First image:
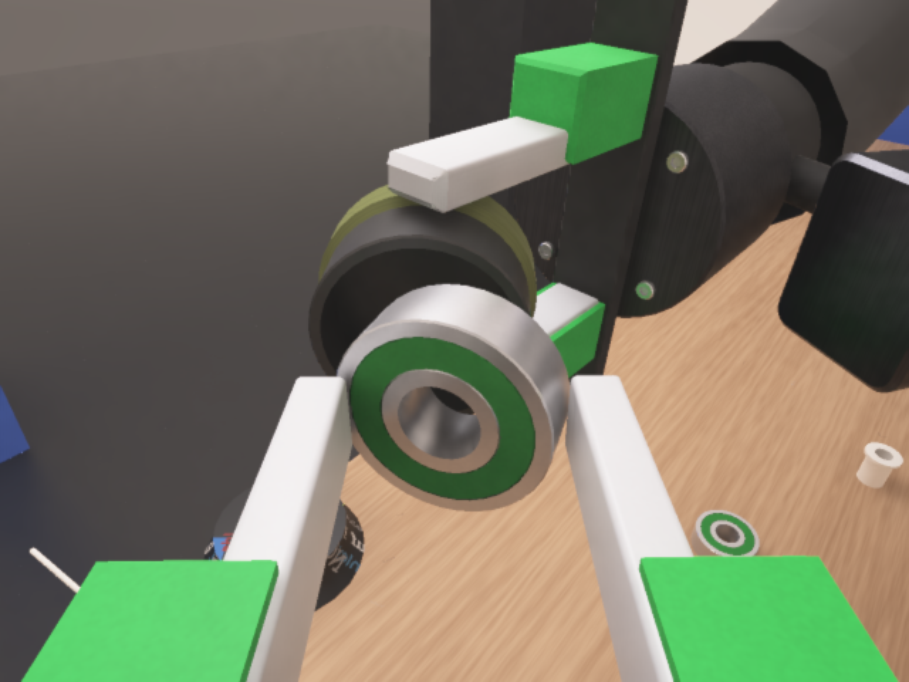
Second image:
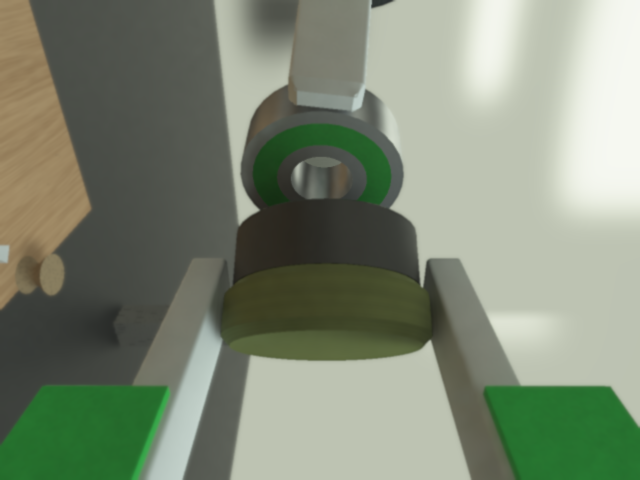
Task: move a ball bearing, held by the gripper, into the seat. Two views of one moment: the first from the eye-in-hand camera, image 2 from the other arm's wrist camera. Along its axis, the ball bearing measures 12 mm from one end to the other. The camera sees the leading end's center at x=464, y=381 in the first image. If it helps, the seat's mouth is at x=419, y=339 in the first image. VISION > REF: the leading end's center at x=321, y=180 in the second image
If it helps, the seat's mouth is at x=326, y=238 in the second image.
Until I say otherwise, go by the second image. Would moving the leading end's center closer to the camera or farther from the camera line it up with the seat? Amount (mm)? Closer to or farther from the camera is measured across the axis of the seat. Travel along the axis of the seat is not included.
8.2 mm farther

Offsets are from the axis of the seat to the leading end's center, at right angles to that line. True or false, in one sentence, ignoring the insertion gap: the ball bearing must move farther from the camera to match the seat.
True, it must move farther from the camera.

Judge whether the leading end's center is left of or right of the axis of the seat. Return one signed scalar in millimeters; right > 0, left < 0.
-1.1

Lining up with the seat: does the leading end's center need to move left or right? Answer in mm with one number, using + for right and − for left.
1.1

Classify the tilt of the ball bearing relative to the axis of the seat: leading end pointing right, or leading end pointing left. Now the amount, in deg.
2 degrees left

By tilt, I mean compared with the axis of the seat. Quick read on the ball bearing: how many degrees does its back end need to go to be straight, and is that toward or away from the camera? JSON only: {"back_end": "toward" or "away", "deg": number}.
{"back_end": "toward", "deg": 17}

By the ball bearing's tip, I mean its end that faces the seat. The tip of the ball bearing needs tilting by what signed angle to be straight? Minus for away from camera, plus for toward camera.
-17°
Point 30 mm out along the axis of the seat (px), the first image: x=398, y=462
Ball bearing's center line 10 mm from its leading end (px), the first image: x=442, y=417
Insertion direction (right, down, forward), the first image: [0.04, -0.55, 0.83]
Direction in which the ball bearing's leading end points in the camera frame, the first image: [0.33, -0.49, 0.81]
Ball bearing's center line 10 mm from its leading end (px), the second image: x=323, y=150
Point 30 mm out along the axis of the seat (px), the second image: x=326, y=125
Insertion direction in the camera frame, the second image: [0.00, 0.93, -0.38]
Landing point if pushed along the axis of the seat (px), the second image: x=321, y=222
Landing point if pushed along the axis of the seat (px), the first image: x=466, y=347

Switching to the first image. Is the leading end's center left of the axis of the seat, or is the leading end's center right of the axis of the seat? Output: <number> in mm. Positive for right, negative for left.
8.3
